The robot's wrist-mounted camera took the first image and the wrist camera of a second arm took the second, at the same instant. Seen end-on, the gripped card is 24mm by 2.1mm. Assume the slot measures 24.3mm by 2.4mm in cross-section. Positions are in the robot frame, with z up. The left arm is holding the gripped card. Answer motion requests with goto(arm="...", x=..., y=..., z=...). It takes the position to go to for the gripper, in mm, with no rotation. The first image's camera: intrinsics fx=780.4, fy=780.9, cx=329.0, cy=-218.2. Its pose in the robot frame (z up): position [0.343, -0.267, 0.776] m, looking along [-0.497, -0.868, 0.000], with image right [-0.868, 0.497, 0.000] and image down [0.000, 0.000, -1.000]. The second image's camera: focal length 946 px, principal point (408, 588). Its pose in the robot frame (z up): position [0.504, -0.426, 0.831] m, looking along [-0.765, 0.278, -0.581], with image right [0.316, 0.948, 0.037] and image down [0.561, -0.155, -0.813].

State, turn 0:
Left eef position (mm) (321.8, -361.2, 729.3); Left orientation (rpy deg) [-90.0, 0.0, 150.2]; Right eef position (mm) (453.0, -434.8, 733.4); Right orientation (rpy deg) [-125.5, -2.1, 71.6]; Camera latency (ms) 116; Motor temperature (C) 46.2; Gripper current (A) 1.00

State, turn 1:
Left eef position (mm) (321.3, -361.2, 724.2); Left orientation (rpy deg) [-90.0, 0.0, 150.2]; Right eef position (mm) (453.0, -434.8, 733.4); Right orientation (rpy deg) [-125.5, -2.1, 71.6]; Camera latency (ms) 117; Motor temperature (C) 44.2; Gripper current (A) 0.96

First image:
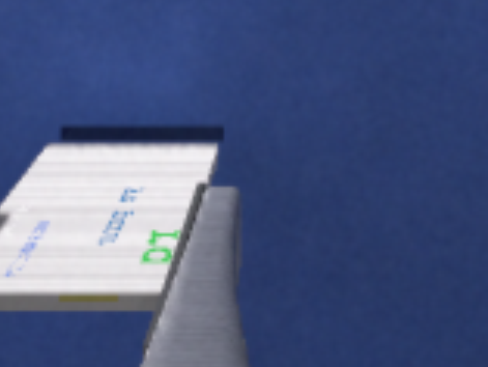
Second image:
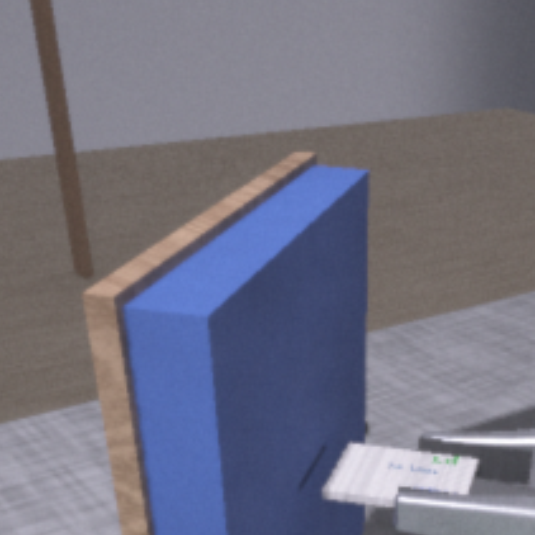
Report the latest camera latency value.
117 ms
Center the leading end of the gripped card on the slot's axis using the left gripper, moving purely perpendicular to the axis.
goto(arm="left", x=321.3, y=-361.2, z=724.2)
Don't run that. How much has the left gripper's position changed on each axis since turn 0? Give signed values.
(-0.5, 0.0, -5.1)
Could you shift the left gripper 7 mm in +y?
goto(arm="left", x=321.3, y=-354.2, z=724.2)
